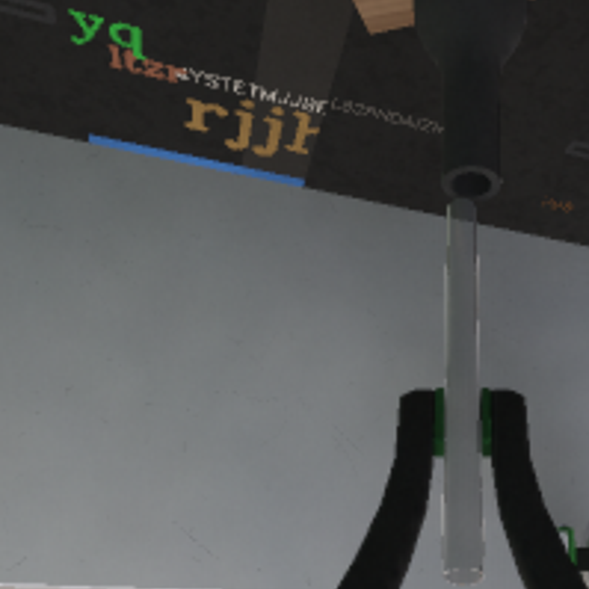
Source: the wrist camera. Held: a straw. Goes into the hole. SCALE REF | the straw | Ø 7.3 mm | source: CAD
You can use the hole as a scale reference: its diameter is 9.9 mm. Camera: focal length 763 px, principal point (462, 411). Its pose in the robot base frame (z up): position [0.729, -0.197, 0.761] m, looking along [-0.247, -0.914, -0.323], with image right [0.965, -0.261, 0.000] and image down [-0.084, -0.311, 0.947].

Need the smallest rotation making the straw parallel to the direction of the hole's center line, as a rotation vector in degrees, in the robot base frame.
[17, -5, 0]
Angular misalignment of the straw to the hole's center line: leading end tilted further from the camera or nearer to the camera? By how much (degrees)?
18 degrees further
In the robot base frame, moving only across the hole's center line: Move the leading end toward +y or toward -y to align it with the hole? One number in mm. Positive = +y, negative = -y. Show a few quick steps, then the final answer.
Move to the right ≈ 2.4 mm, along [0.97, -0.26, 0.00]
Move further from the camera ≈ -6.5 mm, along [-0.26, -0.97, 0.00]
y: 2.4 × -0.26 + -6.5 × -0.97 = 5.7 mm
=> +5.7
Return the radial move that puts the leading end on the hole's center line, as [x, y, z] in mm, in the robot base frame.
[4.0, 5.7, 0.0]
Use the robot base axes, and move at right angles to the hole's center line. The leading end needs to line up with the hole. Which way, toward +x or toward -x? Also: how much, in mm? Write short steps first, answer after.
Move to the right ≈ 2.4 mm, along [0.97, -0.26, 0.00]
Move further from the camera ≈ -6.5 mm, along [-0.26, -0.97, 0.00]
x: 2.4 × 0.97 + -6.5 × -0.26 = 4.0 mm
=> 4.0 mm +x
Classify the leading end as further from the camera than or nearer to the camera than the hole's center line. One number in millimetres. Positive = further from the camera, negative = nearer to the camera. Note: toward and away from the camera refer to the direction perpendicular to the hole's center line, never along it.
+6.5
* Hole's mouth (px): (471, 184)
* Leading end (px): (461, 210)
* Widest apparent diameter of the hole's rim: 41 px
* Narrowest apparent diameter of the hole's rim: 25 px
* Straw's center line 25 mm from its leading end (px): (461, 280)
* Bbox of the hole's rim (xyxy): [451, 172, 491, 196]
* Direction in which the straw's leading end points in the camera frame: [0.00, -0.80, 0.60]
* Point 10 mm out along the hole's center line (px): (471, 220)
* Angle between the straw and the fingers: 9 degrees
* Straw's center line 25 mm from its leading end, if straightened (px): (461, 300)
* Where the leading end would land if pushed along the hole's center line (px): (461, 200)
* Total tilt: 18 degrees
